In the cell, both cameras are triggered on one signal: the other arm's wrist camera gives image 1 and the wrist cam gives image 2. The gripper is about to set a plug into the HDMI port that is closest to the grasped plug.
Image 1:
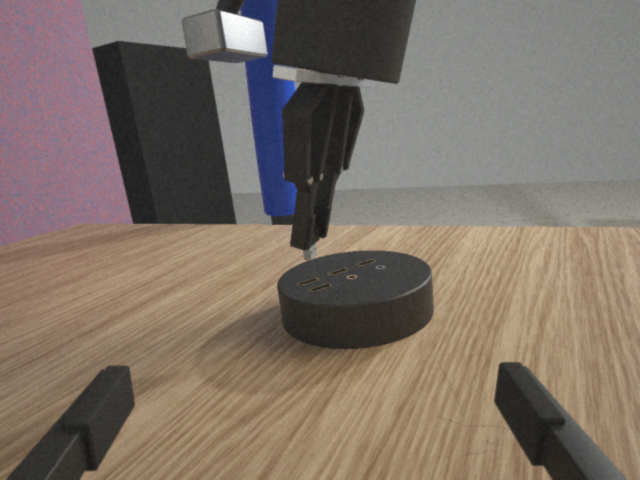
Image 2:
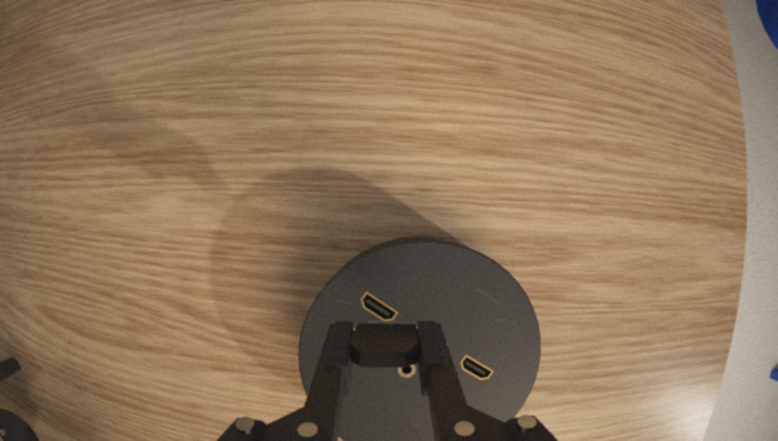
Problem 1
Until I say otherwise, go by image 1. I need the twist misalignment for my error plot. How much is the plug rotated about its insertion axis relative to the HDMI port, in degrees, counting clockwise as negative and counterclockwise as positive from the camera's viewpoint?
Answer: 34°
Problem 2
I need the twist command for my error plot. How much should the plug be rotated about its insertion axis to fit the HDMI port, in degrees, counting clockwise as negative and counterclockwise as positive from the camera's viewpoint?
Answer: -34°
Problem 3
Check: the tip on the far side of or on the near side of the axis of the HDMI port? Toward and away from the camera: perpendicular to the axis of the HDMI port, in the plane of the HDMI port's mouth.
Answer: far side
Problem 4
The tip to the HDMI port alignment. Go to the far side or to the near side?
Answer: near side
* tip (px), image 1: (311, 256)
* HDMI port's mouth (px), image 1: (308, 281)
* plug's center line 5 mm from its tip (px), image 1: (310, 249)
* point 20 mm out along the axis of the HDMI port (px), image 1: (304, 254)
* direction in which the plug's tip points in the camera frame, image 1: [0.13, 0.95, 0.29]
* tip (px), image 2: (387, 326)
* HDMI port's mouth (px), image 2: (378, 308)
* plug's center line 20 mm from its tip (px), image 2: (385, 344)
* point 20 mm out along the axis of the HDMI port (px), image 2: (376, 321)
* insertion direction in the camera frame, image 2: [0.00, -0.01, 1.00]
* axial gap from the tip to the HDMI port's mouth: 18 mm
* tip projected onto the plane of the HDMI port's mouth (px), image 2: (387, 314)
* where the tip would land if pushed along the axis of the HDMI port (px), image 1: (314, 279)
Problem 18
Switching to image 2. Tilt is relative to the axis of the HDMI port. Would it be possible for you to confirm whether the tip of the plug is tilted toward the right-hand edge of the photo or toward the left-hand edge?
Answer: It is tilted toward the right-hand edge.
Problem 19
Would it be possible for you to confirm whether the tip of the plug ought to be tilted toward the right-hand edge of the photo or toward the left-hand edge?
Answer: It ought to be tilted toward the left-hand edge.
